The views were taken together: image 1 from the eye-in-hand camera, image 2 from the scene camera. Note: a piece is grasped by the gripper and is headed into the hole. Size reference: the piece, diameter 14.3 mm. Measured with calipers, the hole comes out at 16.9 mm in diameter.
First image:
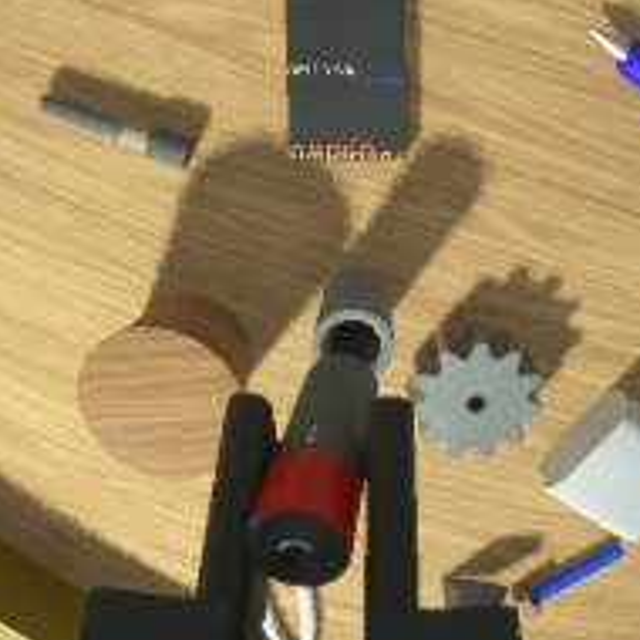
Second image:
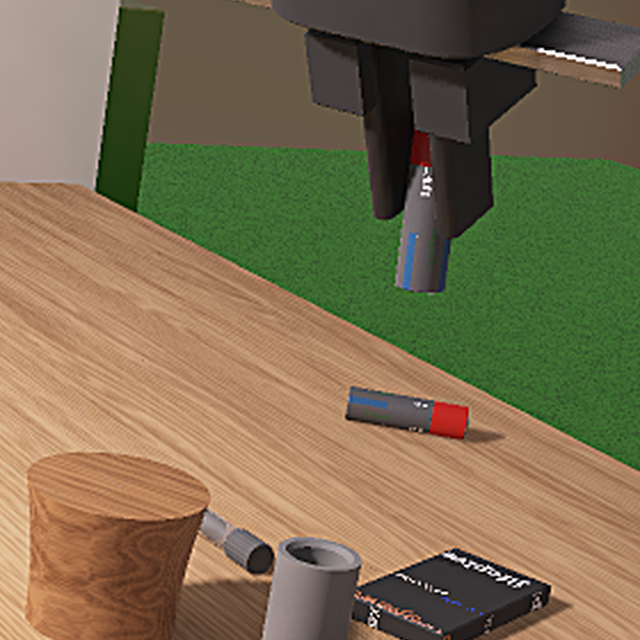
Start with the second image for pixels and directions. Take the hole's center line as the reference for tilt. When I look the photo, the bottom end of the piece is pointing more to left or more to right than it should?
right

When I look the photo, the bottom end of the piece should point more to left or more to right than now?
left

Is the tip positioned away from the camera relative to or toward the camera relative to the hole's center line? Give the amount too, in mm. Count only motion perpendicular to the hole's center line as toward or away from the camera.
Away, 21 mm

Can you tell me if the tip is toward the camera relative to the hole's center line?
No

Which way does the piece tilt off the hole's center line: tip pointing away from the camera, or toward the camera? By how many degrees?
Toward, 2 deg
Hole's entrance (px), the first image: (352, 347)
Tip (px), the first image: (341, 386)
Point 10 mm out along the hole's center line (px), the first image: (351, 361)
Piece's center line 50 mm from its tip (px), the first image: (297, 551)
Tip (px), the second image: (419, 288)
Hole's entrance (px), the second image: (320, 553)
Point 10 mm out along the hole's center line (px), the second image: (325, 521)
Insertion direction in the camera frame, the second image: [-0.14, 0.94, 0.31]
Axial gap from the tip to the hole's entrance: 77 mm
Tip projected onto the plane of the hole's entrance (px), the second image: (372, 537)
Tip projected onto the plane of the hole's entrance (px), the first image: (354, 266)
